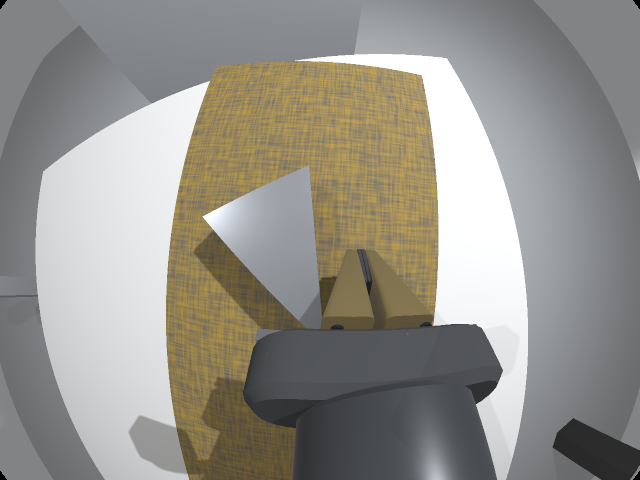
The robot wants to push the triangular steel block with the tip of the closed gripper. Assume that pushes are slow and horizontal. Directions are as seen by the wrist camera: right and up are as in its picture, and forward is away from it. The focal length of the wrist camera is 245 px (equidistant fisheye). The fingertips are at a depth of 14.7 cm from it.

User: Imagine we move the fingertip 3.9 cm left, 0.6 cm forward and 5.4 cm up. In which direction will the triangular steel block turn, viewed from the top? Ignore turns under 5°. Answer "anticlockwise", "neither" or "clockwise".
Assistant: anticlockwise
